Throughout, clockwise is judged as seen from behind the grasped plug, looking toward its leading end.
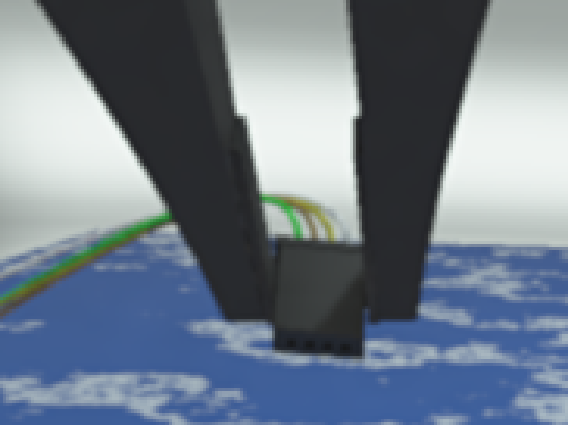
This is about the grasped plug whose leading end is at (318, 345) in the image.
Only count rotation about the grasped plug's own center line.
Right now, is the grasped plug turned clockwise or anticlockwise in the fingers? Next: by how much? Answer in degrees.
7 degrees anticlockwise
